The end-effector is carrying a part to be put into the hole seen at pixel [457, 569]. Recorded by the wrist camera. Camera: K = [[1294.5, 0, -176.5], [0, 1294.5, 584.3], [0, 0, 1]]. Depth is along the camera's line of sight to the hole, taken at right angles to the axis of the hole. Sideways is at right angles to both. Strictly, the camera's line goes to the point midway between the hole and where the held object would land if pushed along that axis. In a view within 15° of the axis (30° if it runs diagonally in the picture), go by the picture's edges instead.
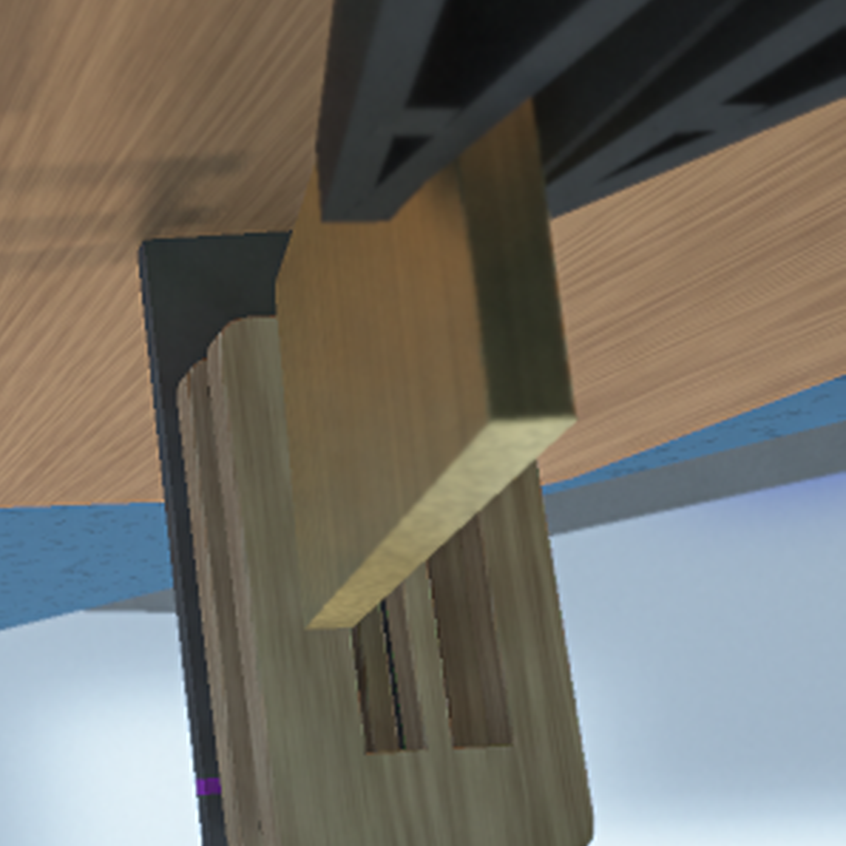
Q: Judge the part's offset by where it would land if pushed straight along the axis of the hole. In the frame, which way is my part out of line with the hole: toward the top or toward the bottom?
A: top
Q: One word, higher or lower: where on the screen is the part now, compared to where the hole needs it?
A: higher
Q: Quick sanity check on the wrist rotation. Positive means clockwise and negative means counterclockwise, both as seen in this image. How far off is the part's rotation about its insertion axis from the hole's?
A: 3°
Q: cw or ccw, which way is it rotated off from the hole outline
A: cw
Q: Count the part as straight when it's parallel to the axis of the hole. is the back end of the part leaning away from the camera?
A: no
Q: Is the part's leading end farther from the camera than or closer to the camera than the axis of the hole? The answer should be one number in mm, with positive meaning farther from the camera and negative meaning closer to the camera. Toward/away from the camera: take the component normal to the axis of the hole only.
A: -15.7
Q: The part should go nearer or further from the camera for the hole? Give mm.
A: Further, 15.7 mm.
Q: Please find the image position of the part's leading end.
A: [311, 451]
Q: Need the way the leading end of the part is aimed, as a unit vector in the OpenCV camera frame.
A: [0.19, 0.22, 0.96]
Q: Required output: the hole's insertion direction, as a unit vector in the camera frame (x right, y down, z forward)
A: [0.01, 0.17, 0.99]
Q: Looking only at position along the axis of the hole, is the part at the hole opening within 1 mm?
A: no
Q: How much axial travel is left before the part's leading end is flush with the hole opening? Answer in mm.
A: 15.2 mm
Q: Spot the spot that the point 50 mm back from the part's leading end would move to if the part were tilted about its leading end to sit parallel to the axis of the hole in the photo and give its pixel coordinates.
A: [530, 288]
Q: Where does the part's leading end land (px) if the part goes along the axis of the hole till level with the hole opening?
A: [270, 482]
